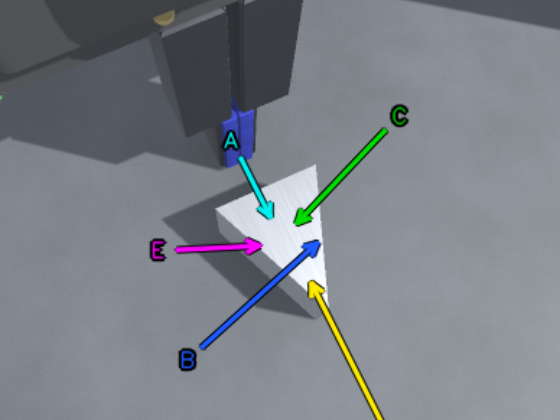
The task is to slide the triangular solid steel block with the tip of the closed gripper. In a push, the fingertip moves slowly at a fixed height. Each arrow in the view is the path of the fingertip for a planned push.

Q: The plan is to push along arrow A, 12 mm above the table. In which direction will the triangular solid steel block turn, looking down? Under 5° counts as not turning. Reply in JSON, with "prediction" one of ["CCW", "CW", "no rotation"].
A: {"prediction": "no rotation"}
